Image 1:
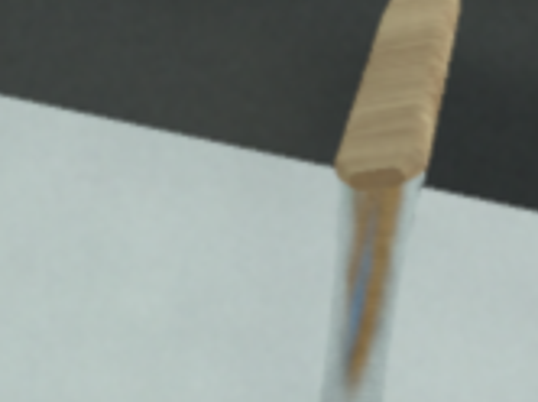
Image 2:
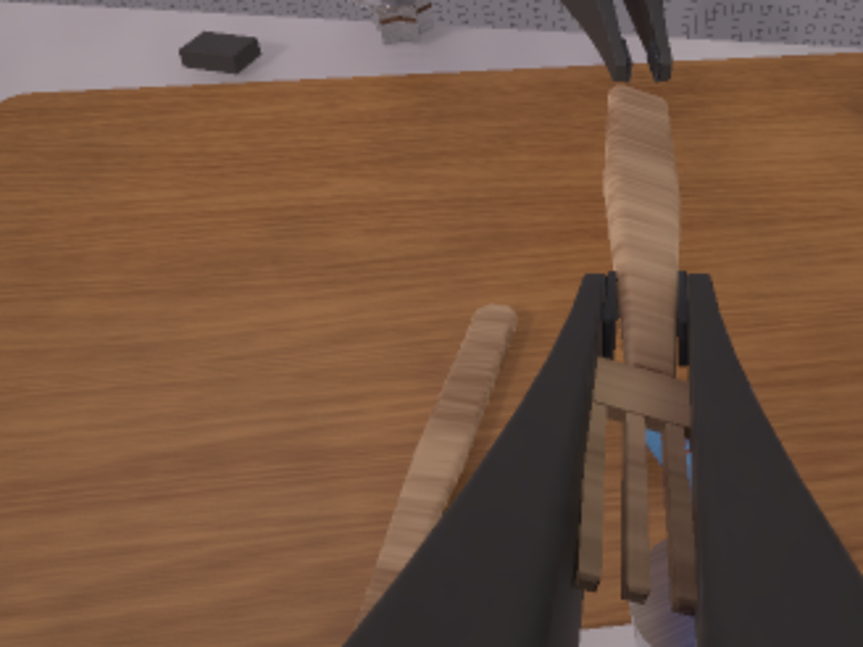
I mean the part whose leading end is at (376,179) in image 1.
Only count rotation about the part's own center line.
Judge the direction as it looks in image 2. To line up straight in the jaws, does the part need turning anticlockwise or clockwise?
Anticlockwise
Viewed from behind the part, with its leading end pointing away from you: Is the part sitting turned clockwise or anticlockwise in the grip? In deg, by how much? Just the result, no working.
Clockwise, 20°
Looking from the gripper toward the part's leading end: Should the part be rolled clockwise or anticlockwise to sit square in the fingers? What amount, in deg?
Anticlockwise, 20°
